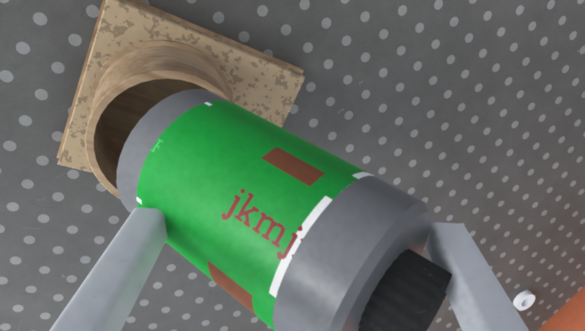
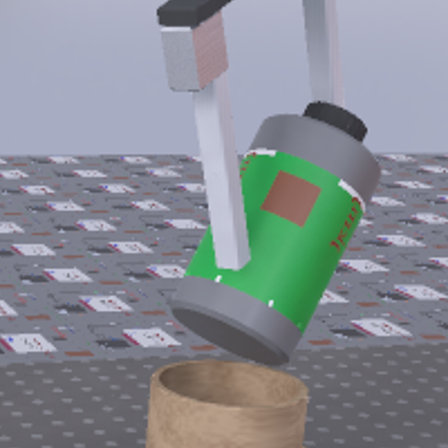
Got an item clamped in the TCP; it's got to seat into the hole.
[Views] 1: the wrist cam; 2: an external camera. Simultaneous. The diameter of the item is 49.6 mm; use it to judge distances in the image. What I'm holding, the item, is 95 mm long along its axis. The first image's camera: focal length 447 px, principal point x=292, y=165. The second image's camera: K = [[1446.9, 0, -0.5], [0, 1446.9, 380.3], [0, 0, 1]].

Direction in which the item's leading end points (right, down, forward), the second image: [-0.46, 0.88, -0.11]

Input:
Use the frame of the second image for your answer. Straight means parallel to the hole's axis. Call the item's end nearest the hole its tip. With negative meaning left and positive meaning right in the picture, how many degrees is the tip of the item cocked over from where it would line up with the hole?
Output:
-21°

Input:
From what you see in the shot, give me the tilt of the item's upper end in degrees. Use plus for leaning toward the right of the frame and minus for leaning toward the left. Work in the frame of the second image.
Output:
21°
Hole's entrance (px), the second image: x=229, y=382
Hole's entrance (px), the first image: x=169, y=146
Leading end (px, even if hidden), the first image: x=178, y=155
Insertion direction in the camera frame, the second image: [-0.04, 0.95, 0.31]
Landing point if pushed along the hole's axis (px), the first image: x=174, y=135

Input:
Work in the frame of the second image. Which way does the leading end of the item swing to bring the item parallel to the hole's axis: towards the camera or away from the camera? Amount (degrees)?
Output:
Away, 28 degrees
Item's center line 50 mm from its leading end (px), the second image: x=285, y=221

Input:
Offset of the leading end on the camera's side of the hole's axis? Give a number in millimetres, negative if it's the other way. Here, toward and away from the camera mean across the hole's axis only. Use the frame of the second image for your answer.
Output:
-4.0

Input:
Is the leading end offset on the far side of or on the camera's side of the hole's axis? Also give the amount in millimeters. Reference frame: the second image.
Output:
Far side, 4.0 mm
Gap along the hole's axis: 16.5 mm
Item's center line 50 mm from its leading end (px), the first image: x=287, y=226
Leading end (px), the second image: x=226, y=337
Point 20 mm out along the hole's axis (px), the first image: x=172, y=171
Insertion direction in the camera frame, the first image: [-0.29, -0.46, 0.84]
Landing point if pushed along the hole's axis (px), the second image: x=222, y=379
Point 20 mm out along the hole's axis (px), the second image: x=234, y=331
